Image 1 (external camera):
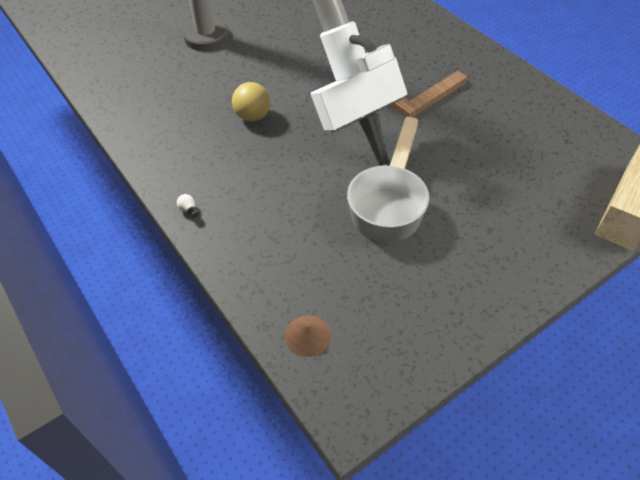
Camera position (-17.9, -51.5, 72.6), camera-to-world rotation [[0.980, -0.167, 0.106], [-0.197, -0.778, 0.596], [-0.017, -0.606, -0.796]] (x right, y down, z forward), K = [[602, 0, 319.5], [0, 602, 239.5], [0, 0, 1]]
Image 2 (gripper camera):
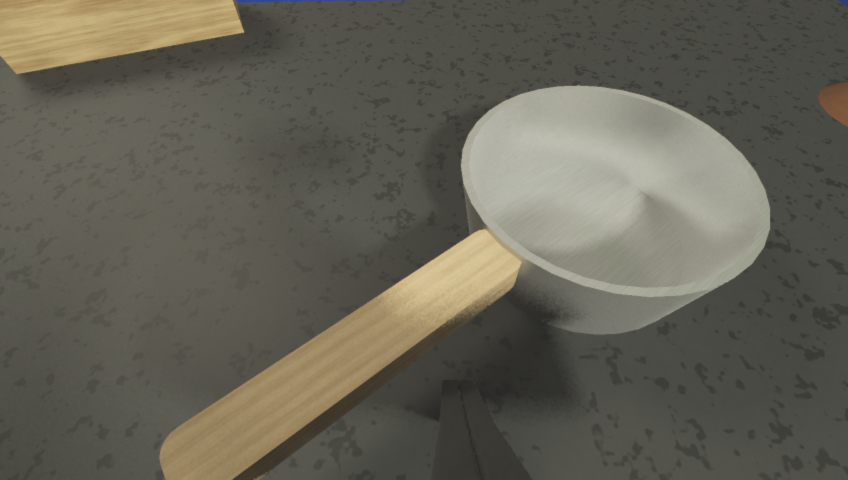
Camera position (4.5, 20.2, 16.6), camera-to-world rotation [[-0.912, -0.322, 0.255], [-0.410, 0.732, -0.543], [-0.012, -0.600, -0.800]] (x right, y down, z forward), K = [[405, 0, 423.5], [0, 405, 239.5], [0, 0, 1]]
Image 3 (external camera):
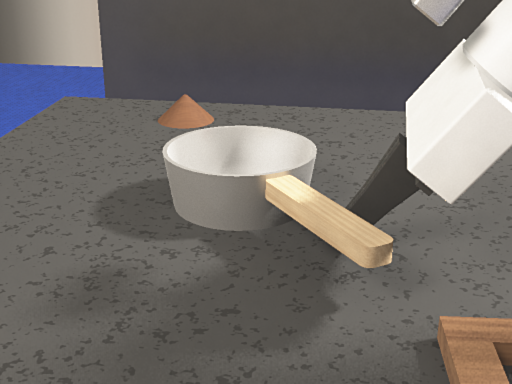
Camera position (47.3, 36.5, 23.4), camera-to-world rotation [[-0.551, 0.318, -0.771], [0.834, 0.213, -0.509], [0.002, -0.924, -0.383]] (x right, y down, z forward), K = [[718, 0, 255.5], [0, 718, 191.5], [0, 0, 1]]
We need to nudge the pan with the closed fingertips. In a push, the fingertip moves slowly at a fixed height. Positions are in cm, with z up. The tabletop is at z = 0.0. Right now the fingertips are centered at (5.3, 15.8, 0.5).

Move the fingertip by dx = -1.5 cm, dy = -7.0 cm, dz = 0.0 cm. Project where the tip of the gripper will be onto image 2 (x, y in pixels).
(542, 272)

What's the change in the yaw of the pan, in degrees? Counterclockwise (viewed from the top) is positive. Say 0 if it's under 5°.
0

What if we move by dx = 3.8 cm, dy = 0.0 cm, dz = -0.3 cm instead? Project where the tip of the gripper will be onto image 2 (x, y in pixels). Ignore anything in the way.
(372, 365)

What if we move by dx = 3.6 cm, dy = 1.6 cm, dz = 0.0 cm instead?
(355, 402)

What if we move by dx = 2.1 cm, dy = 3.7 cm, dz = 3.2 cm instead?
(346, 462)

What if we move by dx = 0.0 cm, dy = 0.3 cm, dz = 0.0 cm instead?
(454, 409)
